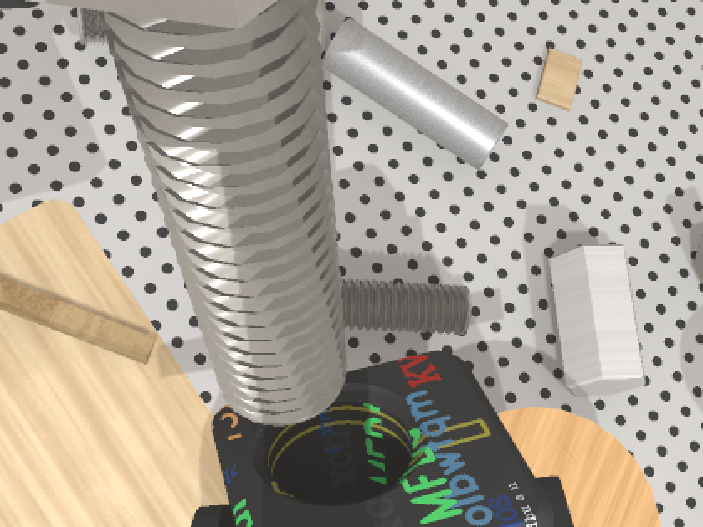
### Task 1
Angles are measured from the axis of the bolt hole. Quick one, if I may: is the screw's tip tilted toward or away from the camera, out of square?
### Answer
Away

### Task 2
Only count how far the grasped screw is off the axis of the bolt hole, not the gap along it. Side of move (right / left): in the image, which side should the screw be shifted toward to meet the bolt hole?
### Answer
Right

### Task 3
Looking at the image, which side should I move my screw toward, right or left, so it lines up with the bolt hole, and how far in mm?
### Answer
Right, 7 mm

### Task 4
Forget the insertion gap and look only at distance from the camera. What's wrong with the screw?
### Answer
Too far from the camera.
